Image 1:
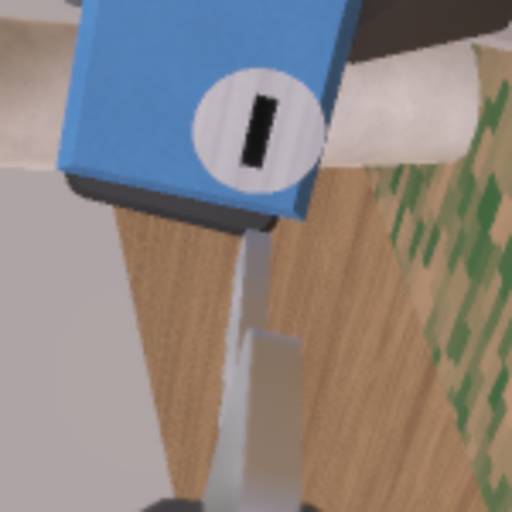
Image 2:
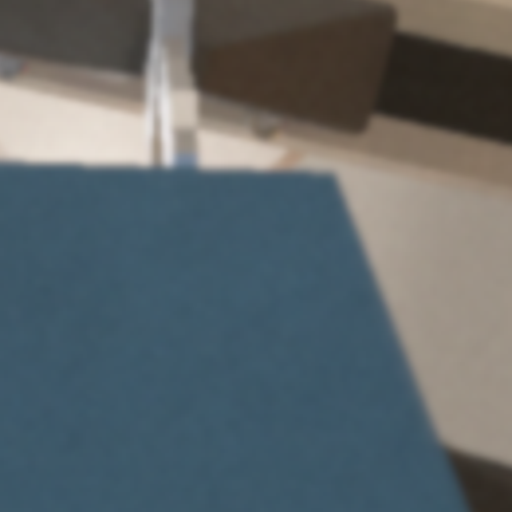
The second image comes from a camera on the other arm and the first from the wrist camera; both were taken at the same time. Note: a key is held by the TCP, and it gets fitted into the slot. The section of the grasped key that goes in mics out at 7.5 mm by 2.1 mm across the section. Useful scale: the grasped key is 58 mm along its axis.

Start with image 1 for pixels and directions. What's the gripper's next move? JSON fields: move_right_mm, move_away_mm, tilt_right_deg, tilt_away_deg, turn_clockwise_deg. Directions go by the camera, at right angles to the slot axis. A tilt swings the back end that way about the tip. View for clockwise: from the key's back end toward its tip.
{"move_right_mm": -0.1, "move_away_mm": -0.1, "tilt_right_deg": 0, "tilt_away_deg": 0, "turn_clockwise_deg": 0}

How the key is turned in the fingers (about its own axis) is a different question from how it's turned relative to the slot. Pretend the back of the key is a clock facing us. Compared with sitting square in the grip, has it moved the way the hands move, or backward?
It has moved the way the hands move, 11°.

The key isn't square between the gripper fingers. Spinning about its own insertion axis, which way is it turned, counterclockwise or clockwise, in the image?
clockwise
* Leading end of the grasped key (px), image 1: [250, 255]
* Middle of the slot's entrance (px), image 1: [258, 132]
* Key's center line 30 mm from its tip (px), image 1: [236, 447]
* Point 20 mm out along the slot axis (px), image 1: [252, 212]
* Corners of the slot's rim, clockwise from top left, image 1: [255, 93], [278, 98], [261, 169], [239, 164]
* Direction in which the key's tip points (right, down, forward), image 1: [0.09, -0.50, 0.86]
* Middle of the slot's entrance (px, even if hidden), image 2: [200, 309]
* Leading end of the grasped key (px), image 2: [184, 168]
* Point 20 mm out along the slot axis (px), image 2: [188, 204]
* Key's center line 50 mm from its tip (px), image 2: [167, 23]
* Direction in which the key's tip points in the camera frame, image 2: [-0.03, 0.39, -0.92]
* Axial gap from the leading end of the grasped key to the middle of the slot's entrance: 28.7 mm
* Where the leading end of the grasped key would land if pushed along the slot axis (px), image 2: [201, 308]
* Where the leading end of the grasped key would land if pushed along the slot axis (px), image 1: [259, 132]

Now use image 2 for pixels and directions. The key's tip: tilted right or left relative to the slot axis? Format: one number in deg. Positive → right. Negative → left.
0
